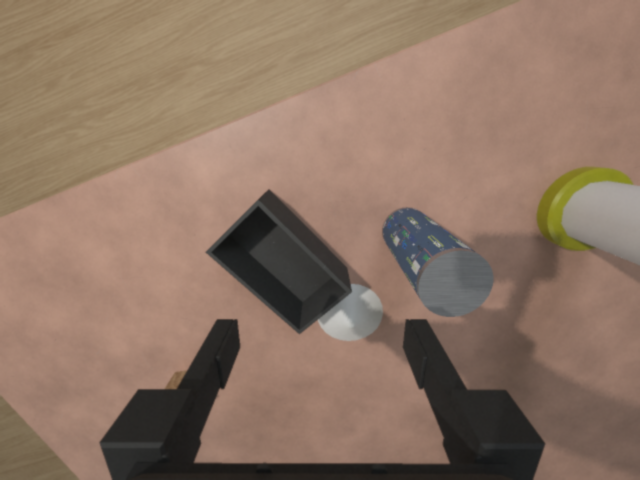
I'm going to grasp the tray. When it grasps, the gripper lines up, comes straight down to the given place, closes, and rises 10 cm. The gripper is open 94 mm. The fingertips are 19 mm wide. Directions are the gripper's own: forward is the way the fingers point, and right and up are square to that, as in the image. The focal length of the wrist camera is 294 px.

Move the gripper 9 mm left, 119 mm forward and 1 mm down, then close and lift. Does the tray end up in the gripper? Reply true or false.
false

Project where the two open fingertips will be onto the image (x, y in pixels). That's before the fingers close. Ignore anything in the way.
[263, 256] and [361, 256]

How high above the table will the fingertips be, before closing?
62 mm
